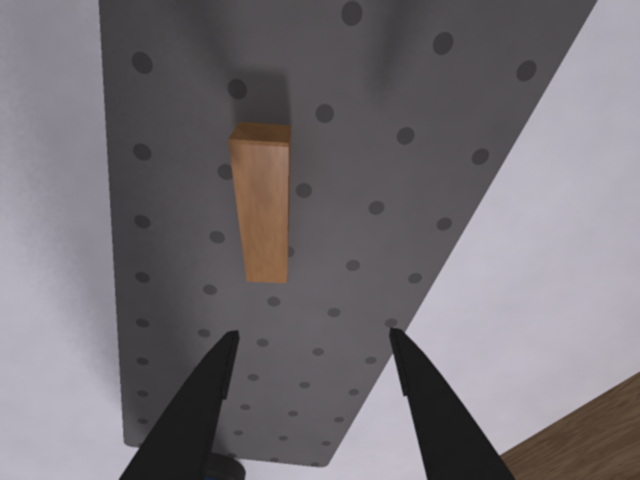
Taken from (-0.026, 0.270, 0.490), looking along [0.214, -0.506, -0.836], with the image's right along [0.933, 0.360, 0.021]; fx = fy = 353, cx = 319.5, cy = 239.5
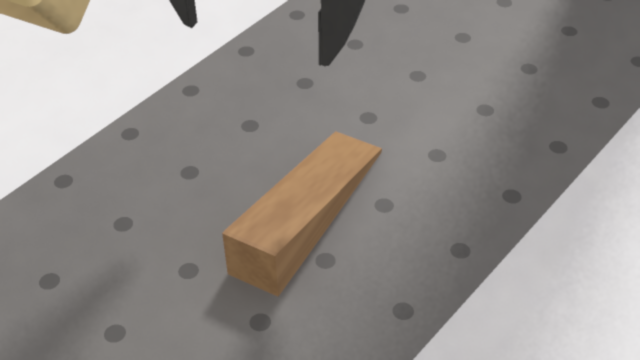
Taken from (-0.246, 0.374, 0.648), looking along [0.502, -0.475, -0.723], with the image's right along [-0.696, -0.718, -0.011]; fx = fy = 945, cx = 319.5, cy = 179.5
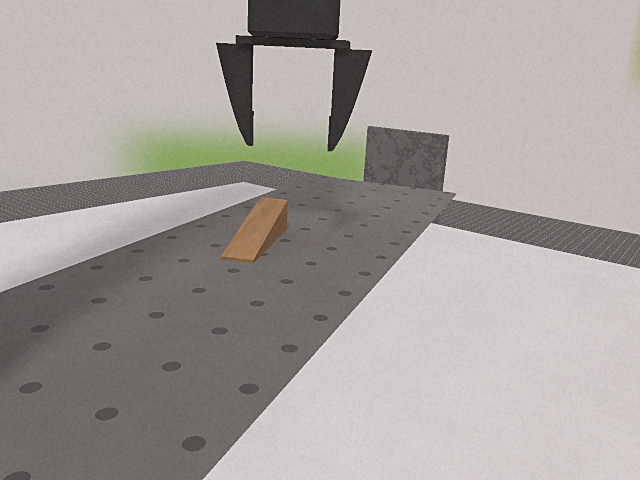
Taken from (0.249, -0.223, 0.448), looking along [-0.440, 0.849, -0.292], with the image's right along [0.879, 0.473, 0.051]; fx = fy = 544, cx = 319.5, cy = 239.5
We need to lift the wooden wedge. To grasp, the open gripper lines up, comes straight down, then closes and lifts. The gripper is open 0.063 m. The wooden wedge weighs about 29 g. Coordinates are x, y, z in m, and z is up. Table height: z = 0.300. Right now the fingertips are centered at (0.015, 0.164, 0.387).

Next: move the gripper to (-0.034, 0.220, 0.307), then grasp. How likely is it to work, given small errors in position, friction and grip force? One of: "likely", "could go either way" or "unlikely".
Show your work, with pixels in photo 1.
Open fingertips: (196, 112) and (323, 112)
Their height above the table: 0.007 m
Way in: clear.
Between the pads: nothing. They close 0.004 m to the side of it.
Answer: unlikely
